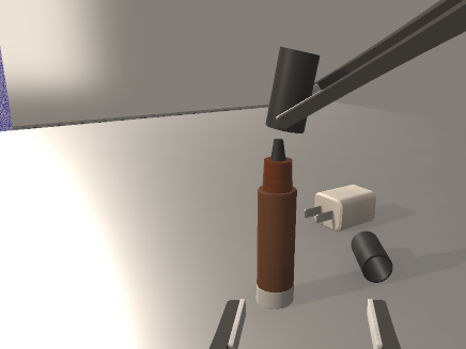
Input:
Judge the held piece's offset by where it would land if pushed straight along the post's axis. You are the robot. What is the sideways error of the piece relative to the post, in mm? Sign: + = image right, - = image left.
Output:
+3 mm
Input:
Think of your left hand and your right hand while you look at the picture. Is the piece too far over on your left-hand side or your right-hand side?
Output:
It's too far over on the right-hand side.
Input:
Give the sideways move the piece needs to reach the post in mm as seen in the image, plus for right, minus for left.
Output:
-3 mm
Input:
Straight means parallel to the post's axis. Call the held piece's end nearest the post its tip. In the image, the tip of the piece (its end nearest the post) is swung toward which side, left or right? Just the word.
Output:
left
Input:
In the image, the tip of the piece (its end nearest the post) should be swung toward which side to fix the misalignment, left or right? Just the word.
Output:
right
